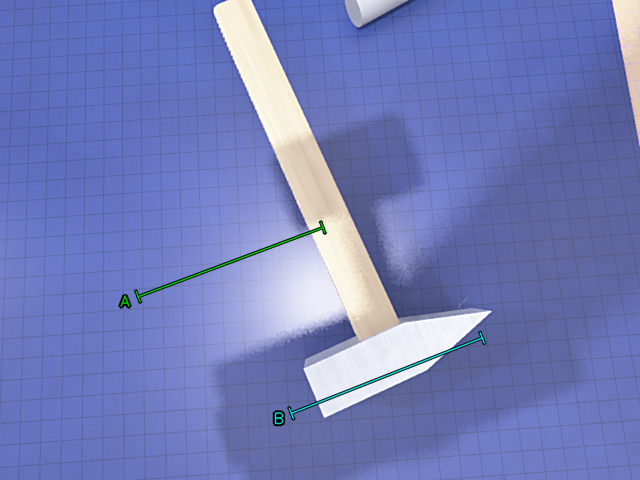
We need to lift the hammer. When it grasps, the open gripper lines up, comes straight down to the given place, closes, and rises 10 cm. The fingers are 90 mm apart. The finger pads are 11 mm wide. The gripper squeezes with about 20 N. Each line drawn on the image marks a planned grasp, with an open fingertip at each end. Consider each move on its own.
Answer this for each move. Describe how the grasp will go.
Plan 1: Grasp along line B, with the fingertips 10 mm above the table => It slips out as the fingers close.
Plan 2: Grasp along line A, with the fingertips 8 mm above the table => A finger hits the hammer on the way in.
